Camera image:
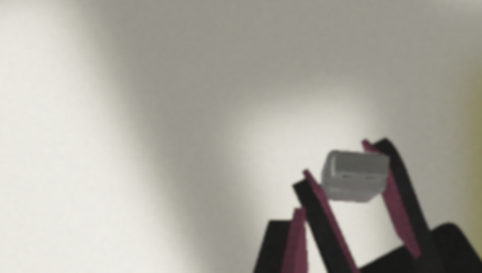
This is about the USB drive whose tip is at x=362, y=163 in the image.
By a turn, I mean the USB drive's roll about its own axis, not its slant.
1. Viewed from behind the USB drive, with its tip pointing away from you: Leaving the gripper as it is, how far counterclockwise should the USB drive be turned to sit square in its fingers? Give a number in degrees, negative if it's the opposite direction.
-31
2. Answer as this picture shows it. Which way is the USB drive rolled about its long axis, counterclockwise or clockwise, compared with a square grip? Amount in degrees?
31° clockwise
